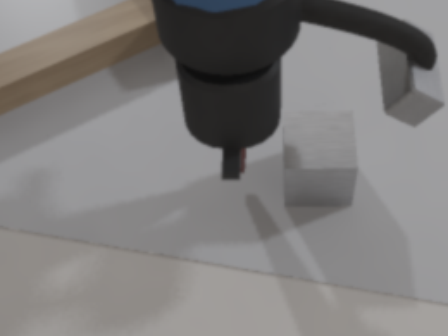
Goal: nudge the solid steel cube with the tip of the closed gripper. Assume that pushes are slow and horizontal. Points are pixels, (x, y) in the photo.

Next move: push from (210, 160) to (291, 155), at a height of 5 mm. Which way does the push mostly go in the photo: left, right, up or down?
right

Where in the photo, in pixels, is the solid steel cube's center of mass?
(318, 159)

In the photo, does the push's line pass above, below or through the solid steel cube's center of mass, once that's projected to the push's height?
Above it

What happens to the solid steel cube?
It slides, and turns clockwise by about 5° (seen from above).
